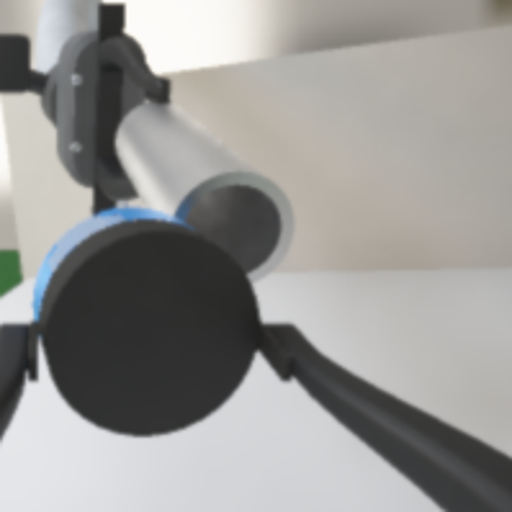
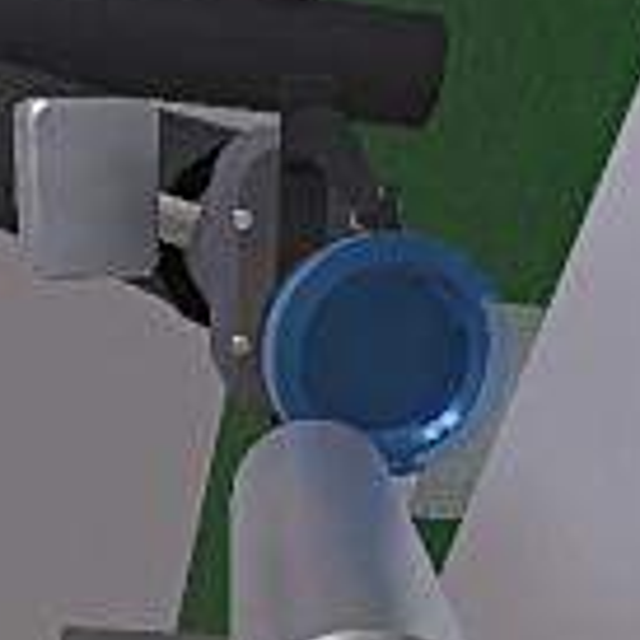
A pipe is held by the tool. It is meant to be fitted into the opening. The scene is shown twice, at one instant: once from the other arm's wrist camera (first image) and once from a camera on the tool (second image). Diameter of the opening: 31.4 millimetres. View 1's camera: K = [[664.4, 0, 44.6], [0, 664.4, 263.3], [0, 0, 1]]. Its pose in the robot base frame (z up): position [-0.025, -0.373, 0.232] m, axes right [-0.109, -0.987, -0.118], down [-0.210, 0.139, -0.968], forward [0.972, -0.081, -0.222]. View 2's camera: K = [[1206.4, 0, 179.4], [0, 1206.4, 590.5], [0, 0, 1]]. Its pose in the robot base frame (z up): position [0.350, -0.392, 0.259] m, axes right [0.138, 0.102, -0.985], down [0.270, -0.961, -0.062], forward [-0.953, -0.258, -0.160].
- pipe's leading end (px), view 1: [231, 232]
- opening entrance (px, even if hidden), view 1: [127, 301]
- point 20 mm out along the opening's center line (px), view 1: [109, 276]
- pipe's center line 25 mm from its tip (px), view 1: [206, 202]
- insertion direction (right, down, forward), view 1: [0.12, 0.27, -0.96]
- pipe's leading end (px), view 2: [312, 497]
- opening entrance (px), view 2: [392, 357]
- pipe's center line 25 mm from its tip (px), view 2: [320, 538]
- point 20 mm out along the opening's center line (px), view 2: [420, 366]
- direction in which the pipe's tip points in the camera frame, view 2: [0.04, -0.35, 0.93]
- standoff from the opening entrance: 0.3 cm
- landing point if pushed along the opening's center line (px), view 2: [309, 494]
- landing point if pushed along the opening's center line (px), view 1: [236, 235]
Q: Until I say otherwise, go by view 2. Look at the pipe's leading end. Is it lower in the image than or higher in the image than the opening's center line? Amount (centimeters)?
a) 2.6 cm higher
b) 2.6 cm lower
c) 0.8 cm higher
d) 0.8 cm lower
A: b
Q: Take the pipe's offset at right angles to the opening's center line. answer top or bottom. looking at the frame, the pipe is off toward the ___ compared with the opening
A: bottom
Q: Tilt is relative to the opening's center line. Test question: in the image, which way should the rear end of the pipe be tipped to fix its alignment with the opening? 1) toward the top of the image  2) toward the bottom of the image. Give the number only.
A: 1
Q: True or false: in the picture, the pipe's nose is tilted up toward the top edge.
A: True
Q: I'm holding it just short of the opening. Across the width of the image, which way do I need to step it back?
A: To the right.
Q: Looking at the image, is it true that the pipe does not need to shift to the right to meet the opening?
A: No
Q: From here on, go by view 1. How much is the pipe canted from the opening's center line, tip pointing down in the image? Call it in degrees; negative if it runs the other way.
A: 6.9
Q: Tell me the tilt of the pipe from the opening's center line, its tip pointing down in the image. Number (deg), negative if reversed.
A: 6.9
